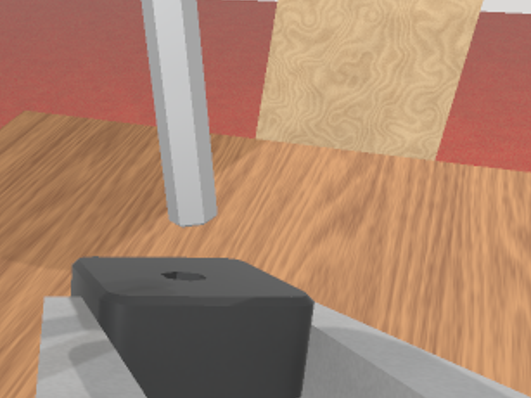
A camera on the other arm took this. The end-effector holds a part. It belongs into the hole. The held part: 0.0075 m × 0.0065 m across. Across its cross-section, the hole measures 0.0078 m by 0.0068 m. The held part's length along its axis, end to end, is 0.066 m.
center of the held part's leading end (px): (193, 219)
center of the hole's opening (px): (183, 276)
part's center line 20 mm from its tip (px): (179, 95)
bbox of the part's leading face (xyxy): [173, 212, 213, 227]
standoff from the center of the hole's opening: 10 mm
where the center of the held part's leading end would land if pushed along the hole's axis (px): (187, 278)
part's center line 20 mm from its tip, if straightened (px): (205, 90)
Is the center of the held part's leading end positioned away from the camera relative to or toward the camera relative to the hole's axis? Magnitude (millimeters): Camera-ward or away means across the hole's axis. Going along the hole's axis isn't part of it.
2 mm toward
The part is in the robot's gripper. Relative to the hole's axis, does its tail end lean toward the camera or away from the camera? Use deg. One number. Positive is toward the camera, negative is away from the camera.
+14
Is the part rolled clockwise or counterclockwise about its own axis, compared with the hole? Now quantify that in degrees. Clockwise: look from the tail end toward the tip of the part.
10 deg counterclockwise
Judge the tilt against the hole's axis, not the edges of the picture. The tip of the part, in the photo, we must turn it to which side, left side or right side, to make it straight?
left
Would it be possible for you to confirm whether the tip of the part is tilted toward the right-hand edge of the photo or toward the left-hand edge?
It is tilted toward the right-hand edge.
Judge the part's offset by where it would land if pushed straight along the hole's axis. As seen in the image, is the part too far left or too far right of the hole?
Too far right
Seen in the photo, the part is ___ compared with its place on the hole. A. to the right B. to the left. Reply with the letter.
A
